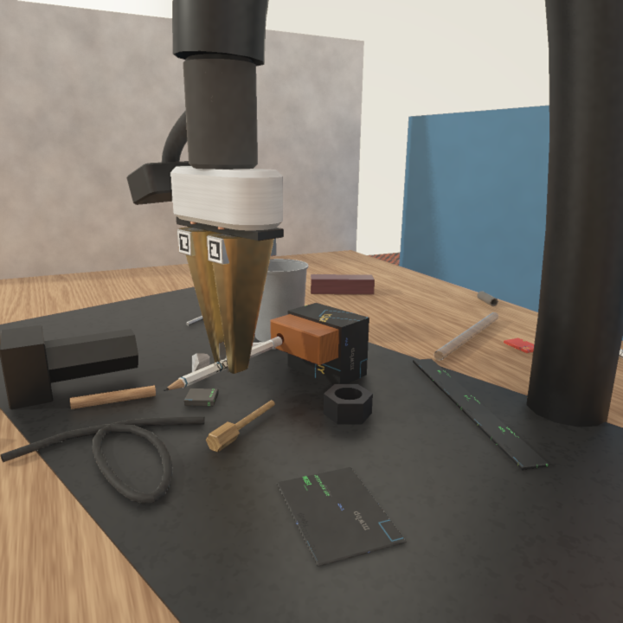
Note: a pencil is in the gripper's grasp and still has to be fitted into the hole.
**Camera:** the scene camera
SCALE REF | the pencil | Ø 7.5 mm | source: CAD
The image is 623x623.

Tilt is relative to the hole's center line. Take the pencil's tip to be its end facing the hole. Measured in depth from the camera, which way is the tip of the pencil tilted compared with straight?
Away from the camera
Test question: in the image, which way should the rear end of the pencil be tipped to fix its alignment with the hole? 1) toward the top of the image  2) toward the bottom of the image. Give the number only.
1
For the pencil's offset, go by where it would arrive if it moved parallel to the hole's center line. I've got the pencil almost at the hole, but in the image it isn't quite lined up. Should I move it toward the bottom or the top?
top
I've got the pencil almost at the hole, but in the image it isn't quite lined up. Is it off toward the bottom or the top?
bottom
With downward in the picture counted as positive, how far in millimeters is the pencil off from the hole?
+1.4 mm
